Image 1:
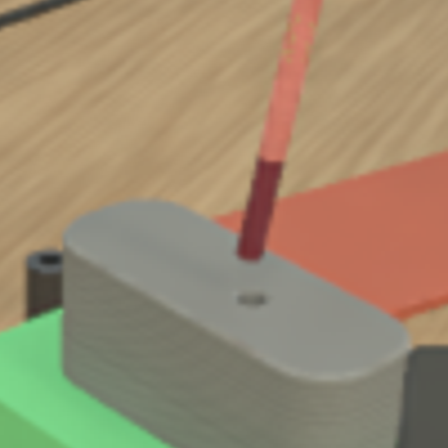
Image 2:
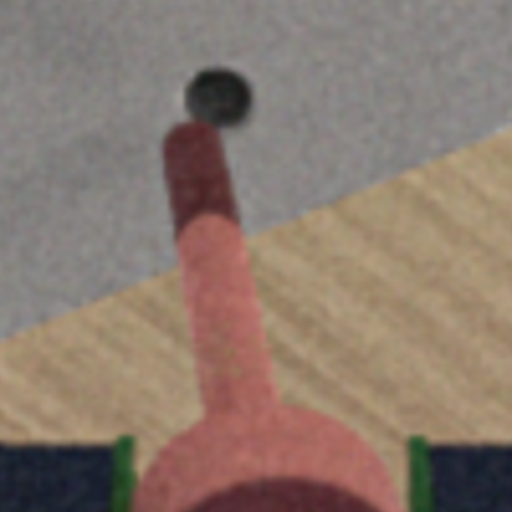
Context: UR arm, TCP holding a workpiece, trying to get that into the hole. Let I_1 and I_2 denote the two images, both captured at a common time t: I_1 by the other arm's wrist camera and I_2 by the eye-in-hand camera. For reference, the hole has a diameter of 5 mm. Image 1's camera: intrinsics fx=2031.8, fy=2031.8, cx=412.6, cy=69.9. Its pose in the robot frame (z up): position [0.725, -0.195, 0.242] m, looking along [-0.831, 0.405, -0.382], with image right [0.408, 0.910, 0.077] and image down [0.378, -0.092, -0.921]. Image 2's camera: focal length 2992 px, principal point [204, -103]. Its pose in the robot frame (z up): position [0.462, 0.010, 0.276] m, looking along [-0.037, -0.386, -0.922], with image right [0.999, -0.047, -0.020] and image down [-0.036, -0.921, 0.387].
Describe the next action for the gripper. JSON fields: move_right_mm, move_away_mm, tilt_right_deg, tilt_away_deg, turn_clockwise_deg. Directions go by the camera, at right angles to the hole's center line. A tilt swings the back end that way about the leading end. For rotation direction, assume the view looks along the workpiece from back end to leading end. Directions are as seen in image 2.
{"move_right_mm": 1.6, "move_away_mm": -0.3, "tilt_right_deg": -5, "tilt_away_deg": 8, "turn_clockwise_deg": 0}
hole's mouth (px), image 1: [251, 297]
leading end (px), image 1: [249, 254]
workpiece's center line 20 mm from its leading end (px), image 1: [273, 147]
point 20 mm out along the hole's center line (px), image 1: [257, 186]
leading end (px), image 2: [192, 149]
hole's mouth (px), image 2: [217, 102]
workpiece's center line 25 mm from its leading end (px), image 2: [218, 287]
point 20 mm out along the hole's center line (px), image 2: [212, 237]
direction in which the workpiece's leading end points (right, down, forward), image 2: [-0.07, -0.26, 0.96]
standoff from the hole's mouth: 7.0 mm
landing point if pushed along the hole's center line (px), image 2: [194, 105]
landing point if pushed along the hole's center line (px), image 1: [247, 292]
